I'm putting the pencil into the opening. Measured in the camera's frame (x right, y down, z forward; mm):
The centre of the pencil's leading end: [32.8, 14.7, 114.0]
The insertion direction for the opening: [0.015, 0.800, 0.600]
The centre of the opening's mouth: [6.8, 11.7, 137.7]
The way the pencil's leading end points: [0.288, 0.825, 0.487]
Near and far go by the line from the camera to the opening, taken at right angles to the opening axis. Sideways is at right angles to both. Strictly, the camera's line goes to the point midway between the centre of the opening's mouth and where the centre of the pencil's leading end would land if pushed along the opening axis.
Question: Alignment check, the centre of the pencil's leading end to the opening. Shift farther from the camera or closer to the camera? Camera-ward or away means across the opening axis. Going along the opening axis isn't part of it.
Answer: Farther
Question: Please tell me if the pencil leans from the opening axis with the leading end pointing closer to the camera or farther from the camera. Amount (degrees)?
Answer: 3° closer
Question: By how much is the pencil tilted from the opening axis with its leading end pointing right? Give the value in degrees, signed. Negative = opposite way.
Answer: 17
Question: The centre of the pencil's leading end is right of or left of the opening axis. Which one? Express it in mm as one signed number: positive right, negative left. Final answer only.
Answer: 30
